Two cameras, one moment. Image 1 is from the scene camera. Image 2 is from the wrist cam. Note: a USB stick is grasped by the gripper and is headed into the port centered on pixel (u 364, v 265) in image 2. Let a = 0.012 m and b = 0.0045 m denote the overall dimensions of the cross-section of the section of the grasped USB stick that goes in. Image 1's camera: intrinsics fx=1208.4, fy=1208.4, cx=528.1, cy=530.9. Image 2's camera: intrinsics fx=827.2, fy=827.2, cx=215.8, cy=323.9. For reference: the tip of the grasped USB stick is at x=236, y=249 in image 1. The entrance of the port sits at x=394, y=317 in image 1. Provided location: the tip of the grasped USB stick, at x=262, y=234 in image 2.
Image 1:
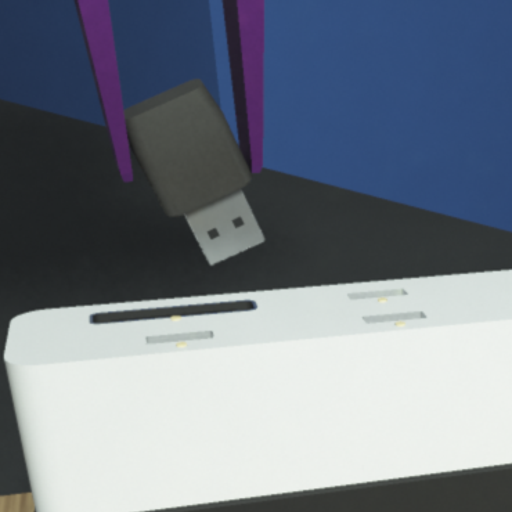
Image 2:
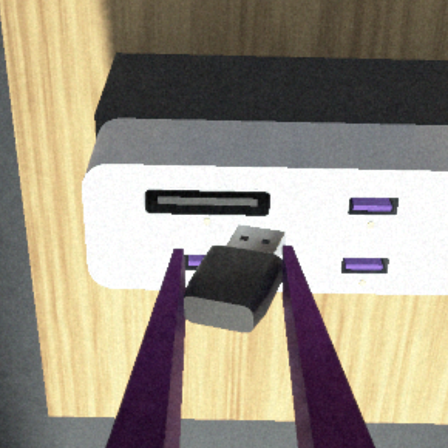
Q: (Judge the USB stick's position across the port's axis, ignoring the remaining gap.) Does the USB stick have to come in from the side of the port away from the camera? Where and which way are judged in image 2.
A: No
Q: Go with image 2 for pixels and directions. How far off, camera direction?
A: 21.7 mm too close to the camera.
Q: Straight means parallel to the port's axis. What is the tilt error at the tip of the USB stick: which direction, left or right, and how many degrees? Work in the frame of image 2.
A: Right, 21°
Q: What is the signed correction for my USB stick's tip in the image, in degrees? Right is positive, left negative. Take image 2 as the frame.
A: -21°
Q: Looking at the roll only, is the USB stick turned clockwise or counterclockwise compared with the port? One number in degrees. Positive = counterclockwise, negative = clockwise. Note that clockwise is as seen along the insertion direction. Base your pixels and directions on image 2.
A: 3
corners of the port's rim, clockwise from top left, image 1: x=361, y=316, x=422, y=310, x=428, y=317, x=366, y=323
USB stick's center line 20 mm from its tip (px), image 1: x=190, y=157
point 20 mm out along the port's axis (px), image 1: x=389, y=216
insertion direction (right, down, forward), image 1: [0.00, 0.89, 0.46]
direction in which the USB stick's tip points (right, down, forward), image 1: [0.29, 0.73, 0.62]
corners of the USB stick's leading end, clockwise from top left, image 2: x=238, y=223, x=286, y=230, x=286, y=246, x=239, y=239
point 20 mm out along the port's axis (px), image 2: x=376, y=307
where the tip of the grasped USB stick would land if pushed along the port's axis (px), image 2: x=260, y=212
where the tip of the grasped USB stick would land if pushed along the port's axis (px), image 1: x=242, y=309
